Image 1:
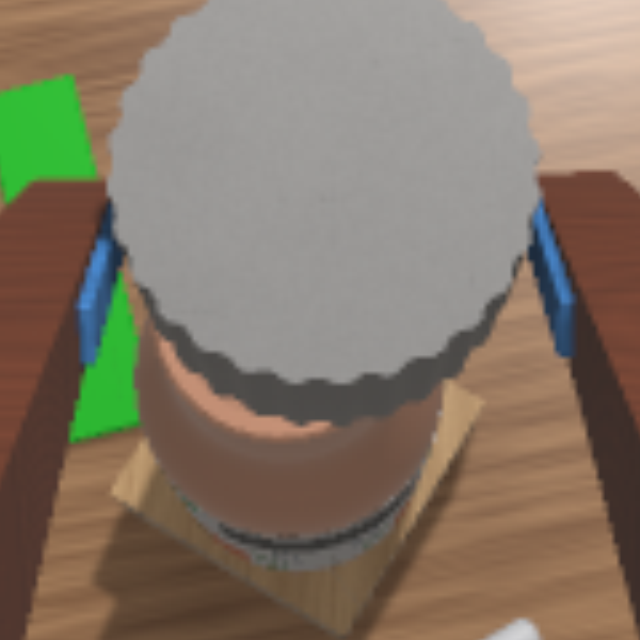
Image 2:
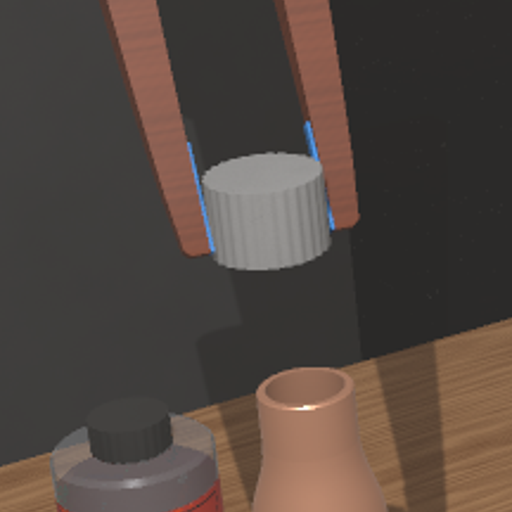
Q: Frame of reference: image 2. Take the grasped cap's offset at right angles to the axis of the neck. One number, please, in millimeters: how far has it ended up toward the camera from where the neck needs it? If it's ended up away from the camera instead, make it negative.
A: -1.1 mm

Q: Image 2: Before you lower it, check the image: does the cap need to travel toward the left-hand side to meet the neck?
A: No
